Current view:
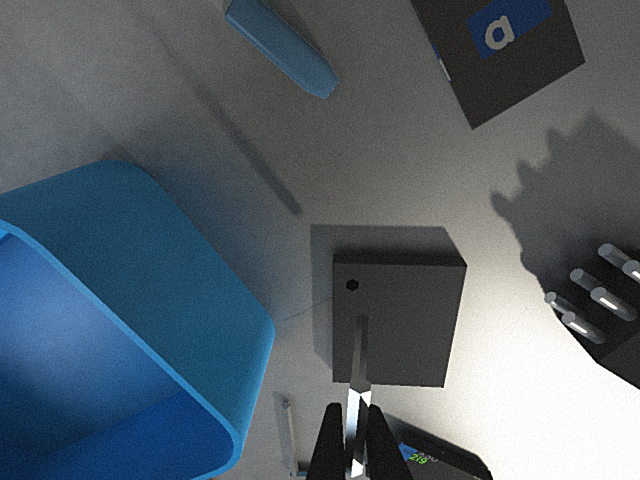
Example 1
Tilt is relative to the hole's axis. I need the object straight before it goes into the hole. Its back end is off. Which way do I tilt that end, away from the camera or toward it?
Away from the camera.
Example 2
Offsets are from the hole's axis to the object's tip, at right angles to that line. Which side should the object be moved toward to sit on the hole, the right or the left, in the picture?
left
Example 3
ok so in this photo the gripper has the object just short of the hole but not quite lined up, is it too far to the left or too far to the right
too far to the right
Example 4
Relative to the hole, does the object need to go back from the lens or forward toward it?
Forward toward the lens, 7 mm.
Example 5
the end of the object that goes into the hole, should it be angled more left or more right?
left
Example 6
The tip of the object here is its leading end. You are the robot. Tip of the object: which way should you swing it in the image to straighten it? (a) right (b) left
b
